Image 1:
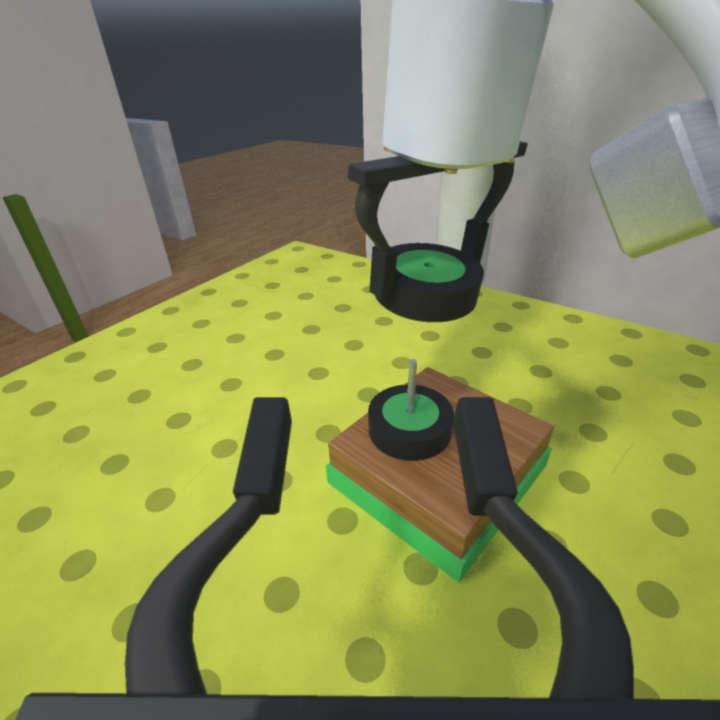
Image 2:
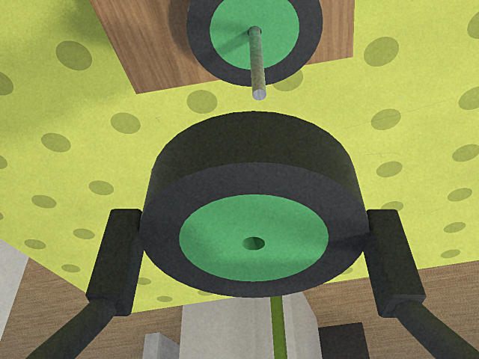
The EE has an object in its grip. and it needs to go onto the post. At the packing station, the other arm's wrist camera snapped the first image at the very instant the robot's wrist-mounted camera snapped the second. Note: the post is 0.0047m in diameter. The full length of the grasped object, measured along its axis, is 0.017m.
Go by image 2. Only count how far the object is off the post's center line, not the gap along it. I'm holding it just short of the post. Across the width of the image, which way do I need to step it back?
To the right.
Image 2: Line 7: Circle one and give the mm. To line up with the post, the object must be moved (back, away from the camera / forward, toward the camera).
Back, away from the camera, 2 mm
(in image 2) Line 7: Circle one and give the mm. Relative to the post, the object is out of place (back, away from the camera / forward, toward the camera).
Forward, toward the camera, 2 mm
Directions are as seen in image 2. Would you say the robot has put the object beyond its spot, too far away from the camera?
No
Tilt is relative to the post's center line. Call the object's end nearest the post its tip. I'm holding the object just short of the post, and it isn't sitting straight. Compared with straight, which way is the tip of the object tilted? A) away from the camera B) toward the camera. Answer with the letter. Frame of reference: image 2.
A
